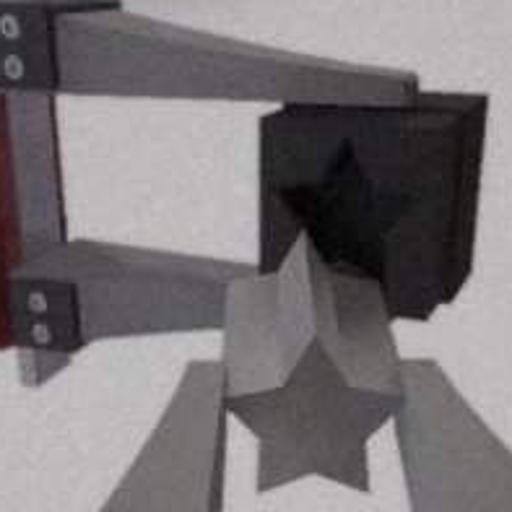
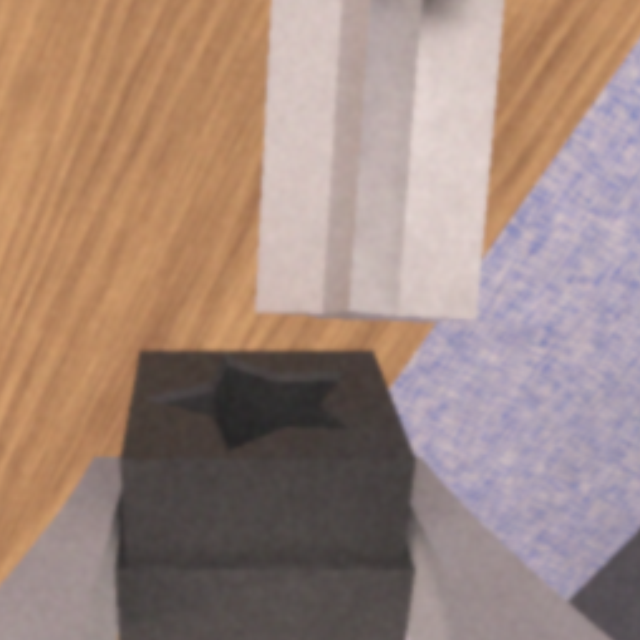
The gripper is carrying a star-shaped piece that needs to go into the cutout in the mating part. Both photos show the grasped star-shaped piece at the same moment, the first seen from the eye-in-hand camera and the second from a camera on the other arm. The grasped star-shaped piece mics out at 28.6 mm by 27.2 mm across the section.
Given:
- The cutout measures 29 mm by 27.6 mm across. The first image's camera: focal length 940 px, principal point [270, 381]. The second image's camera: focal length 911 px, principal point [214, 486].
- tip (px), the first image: [302, 304]
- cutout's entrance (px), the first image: [343, 220]
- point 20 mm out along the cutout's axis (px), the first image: [309, 246]
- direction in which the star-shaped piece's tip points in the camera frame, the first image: [-0.01, -0.45, 0.89]
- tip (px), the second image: [367, 317]
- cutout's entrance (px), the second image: [261, 398]
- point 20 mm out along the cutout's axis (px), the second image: [265, 263]
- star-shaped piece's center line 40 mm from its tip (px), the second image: [389, 1]
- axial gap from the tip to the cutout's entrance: 14 mm
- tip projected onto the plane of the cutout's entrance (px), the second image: [358, 408]
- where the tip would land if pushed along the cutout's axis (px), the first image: [325, 283]

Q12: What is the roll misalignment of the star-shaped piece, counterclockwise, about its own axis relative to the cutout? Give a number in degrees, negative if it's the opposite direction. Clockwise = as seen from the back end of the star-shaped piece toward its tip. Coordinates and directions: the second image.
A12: 0

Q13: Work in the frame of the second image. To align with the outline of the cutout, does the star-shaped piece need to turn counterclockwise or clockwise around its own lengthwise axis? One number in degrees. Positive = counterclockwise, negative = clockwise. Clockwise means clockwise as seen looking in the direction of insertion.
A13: 0

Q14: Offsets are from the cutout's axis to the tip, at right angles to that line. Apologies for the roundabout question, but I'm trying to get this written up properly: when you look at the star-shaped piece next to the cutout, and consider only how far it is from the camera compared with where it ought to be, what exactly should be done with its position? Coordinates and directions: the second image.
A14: Move it farther from the camera

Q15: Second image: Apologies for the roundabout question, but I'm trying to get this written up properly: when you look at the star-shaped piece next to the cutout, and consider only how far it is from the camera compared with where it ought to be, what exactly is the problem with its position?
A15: It's too close to the camera

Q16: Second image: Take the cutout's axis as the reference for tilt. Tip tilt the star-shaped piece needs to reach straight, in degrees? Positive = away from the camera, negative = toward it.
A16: +22°
